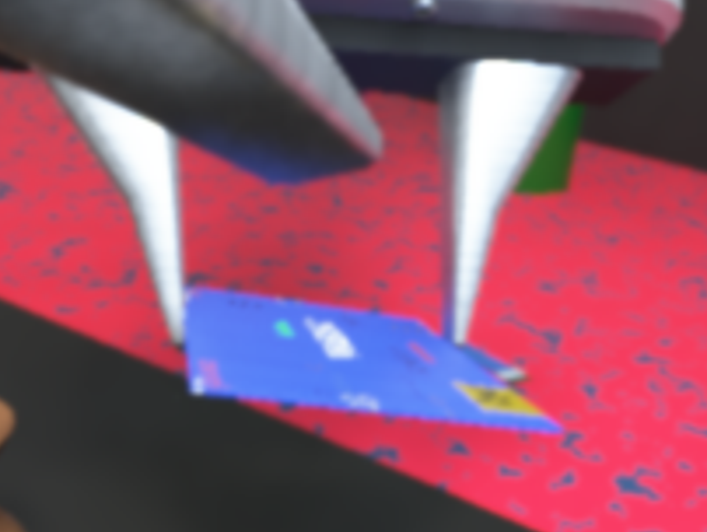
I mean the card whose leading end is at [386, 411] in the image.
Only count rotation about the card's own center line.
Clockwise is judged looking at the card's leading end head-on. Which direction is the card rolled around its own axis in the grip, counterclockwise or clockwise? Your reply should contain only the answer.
clockwise

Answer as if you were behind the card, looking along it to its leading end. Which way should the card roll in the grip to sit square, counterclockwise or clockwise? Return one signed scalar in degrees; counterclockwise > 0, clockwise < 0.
-7.6

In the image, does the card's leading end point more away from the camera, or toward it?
toward
